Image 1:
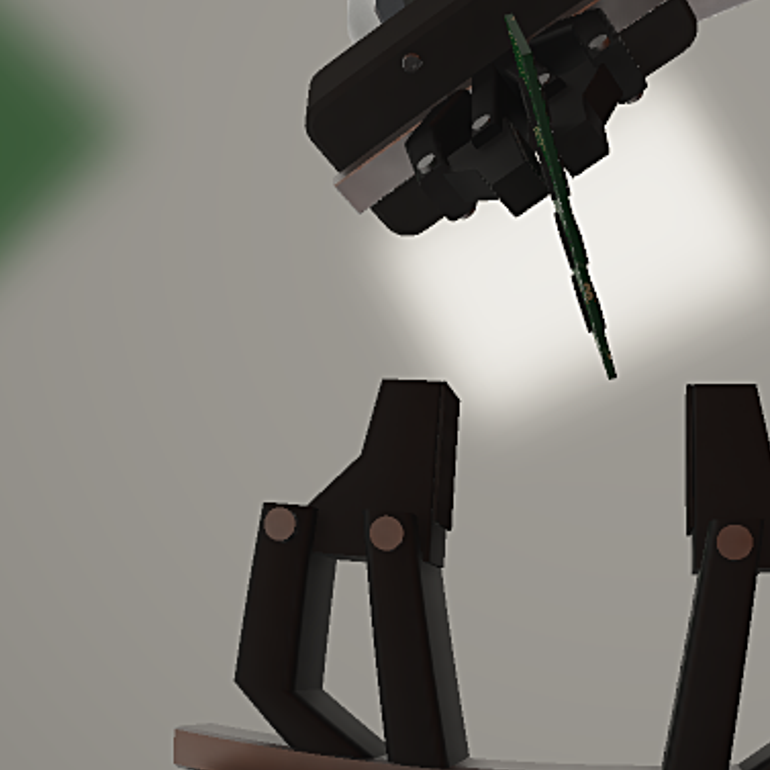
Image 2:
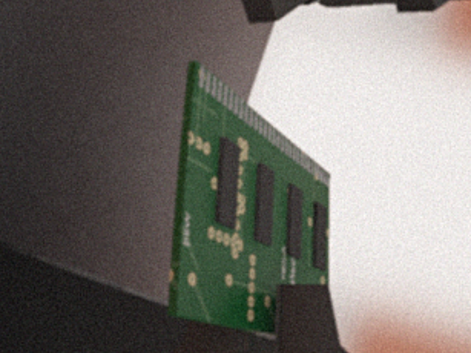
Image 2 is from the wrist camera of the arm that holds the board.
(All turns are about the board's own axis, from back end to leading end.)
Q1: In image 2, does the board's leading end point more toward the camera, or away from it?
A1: Away

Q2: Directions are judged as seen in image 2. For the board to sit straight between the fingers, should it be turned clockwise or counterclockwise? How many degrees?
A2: 20° clockwise
